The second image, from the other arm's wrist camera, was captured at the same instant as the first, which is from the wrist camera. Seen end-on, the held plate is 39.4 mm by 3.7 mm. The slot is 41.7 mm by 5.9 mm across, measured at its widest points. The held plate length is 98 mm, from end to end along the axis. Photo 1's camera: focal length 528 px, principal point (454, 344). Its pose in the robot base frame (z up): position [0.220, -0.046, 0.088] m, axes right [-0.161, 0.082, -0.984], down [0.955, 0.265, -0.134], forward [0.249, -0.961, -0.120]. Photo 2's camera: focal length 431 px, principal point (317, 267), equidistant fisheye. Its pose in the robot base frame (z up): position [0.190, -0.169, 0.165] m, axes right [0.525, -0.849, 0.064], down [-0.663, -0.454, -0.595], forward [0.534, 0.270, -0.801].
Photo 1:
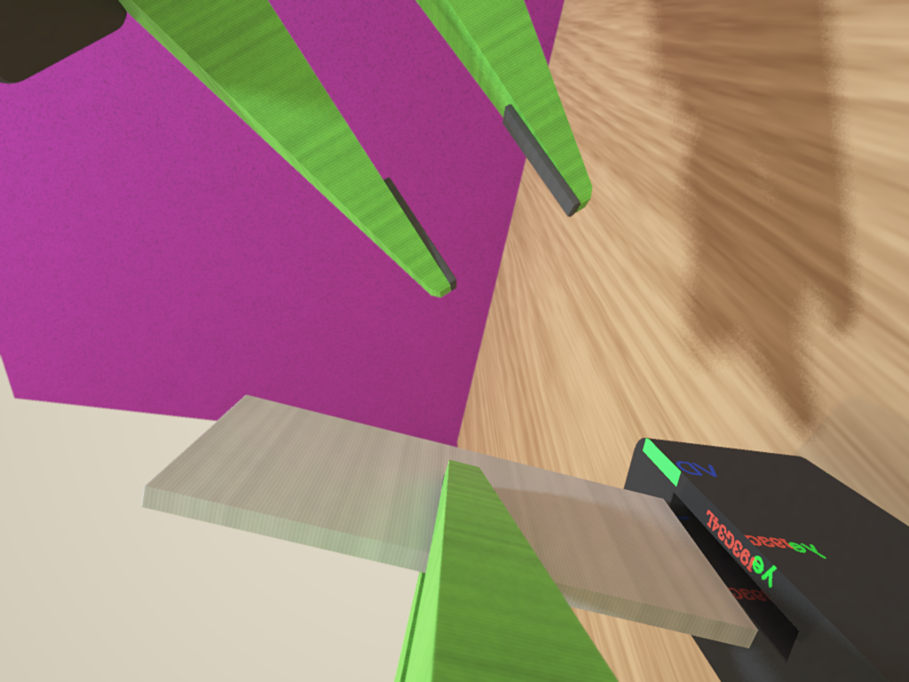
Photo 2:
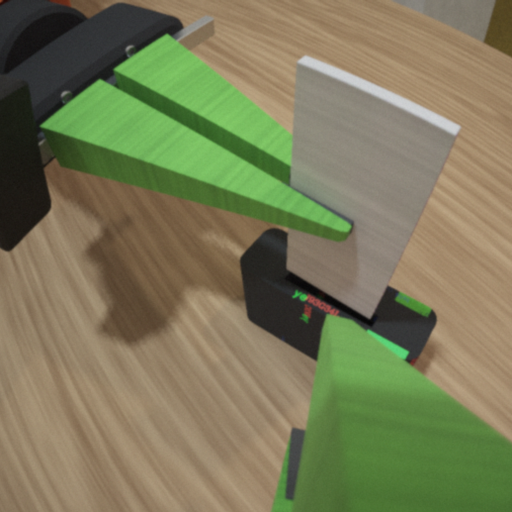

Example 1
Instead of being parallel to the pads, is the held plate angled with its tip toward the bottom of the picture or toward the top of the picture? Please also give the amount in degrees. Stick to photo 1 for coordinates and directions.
0.0°
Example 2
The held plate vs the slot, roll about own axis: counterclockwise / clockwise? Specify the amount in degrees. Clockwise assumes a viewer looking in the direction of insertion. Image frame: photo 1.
0.0°
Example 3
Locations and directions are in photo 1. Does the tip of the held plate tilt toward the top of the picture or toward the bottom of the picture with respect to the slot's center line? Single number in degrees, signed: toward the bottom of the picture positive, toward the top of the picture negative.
7.6
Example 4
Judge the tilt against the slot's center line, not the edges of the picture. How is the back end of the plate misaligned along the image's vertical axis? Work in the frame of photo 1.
Tilted up
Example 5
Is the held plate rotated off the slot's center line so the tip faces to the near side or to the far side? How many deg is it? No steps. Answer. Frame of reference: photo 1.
0.6° to the near side
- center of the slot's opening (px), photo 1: (719, 560)
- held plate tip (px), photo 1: (699, 560)
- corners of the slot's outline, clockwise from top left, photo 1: (672, 491), (797, 630), (785, 660), (666, 514)
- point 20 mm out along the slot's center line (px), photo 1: (624, 552)
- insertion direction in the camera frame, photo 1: [0.98, 0.13, 0.12]
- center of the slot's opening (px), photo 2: (330, 297)
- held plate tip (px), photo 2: (329, 290)
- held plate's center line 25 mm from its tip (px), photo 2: (337, 259)
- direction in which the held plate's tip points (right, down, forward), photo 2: [-0.08, 0.48, 0.87]
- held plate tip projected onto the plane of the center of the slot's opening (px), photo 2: (328, 296)
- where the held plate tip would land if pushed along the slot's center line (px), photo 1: (721, 562)
